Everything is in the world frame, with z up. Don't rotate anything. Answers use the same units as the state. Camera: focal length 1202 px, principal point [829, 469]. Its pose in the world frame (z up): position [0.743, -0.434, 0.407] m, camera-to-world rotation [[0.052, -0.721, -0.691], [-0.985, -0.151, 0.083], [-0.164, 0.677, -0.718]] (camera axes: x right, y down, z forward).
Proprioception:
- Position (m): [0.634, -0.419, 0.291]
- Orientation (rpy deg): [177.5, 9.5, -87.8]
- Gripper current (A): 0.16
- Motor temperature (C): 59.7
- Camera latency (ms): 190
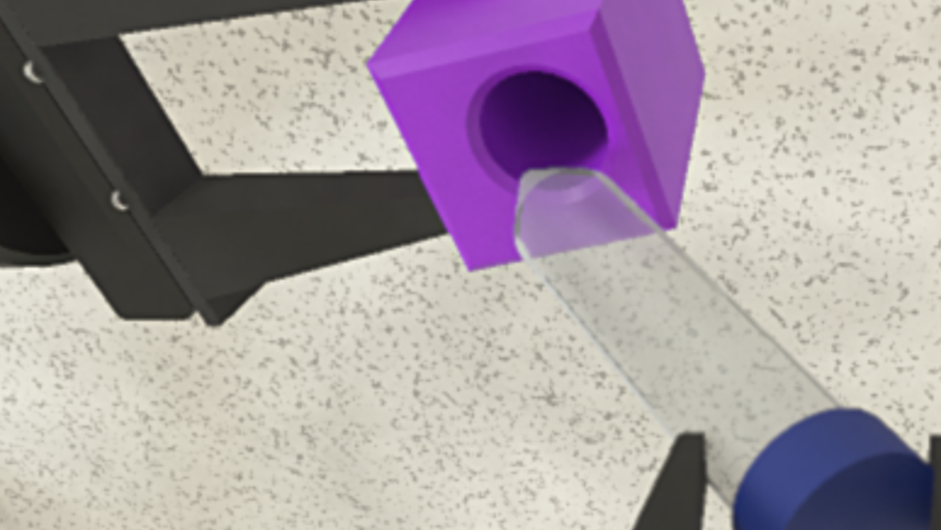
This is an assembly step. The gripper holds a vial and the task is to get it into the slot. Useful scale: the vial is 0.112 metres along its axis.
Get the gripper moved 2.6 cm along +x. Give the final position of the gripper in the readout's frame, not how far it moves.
[0.660, -0.419, 0.291]
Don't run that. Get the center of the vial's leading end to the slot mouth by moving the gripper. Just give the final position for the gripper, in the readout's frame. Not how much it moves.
[0.640, -0.419, 0.284]
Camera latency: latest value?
190 ms
